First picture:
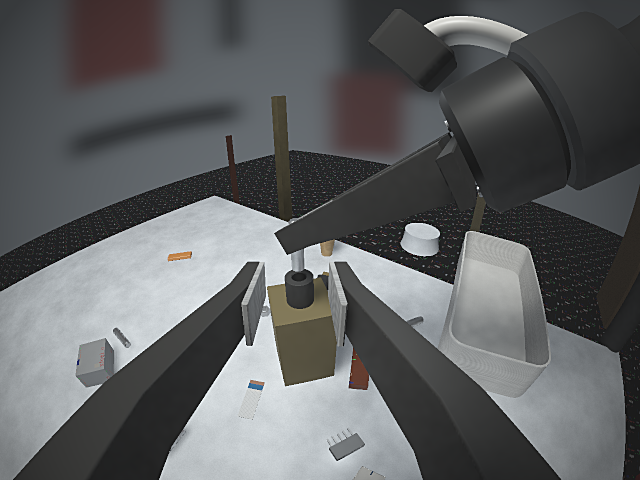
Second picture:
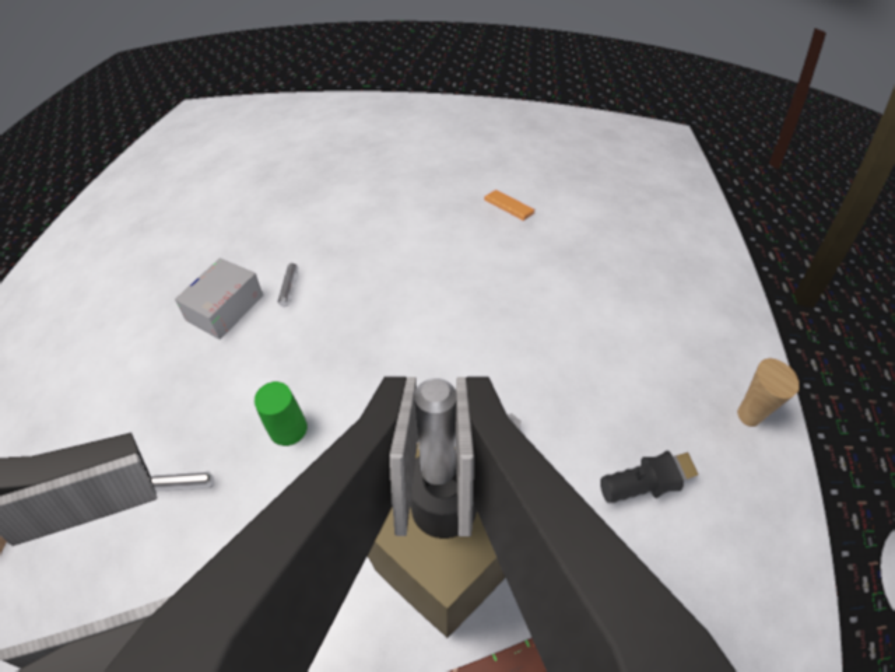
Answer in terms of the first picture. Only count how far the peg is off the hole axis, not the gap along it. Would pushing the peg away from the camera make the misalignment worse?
No
